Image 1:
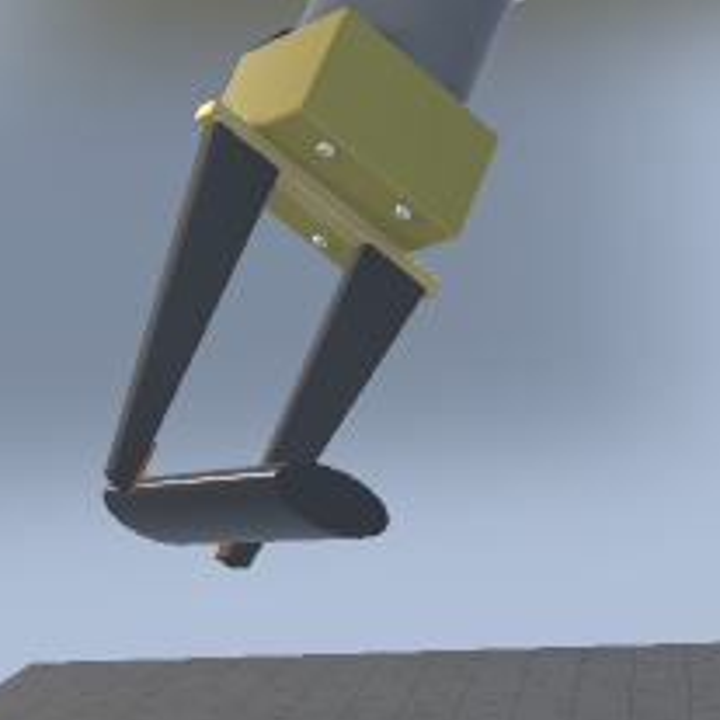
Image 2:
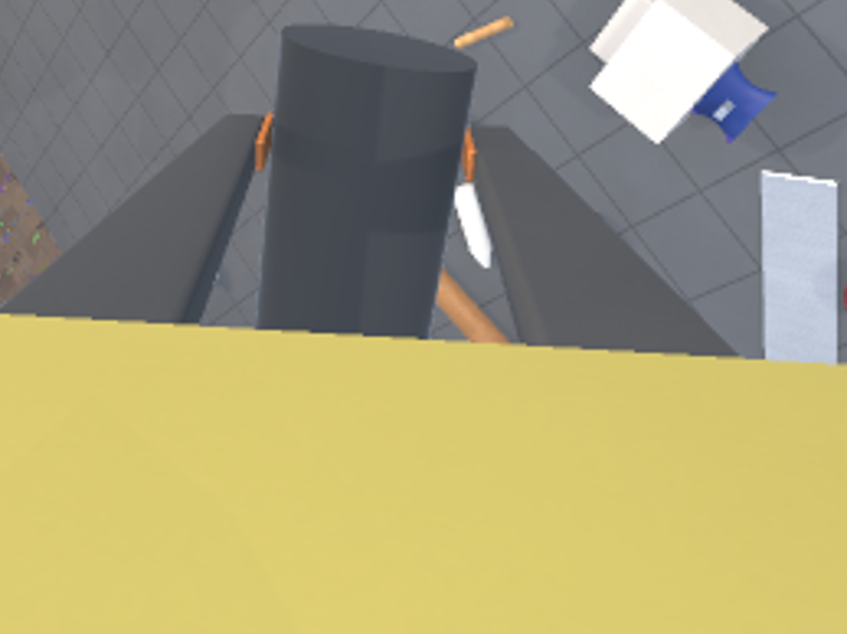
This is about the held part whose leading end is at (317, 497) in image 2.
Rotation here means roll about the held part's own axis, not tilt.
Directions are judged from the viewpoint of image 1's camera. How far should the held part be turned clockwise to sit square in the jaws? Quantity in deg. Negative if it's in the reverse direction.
10.8

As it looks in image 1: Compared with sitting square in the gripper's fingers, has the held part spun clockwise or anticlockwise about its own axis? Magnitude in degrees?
Anticlockwise, 10.8°

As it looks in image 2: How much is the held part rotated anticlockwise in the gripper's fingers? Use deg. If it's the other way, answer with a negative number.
-10.8

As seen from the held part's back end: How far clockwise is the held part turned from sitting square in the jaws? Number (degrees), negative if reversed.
10.8
